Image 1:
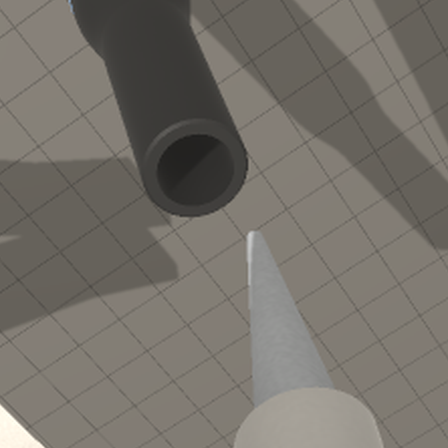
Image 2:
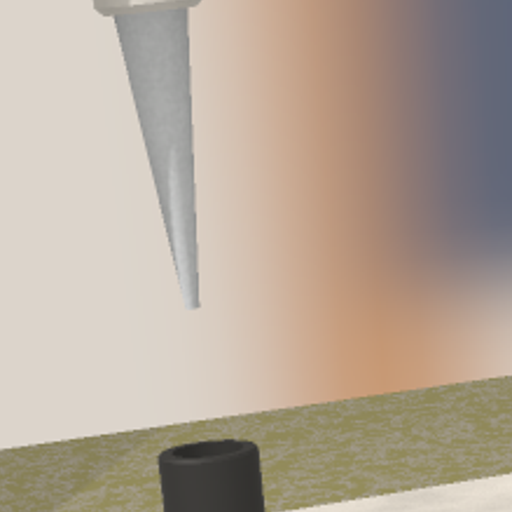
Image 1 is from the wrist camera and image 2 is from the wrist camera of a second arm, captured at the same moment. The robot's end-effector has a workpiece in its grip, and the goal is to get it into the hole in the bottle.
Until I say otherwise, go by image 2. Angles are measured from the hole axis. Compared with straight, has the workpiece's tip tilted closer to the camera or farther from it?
Farther from the camera.
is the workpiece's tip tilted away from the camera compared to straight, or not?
yes
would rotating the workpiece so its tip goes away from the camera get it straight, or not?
no
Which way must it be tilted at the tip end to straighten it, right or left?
left
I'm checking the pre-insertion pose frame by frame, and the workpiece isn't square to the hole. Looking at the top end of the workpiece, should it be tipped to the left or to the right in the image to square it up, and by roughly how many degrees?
To the right, about 2°
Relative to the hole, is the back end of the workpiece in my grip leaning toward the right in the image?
No
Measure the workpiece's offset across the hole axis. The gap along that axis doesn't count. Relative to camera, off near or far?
Far
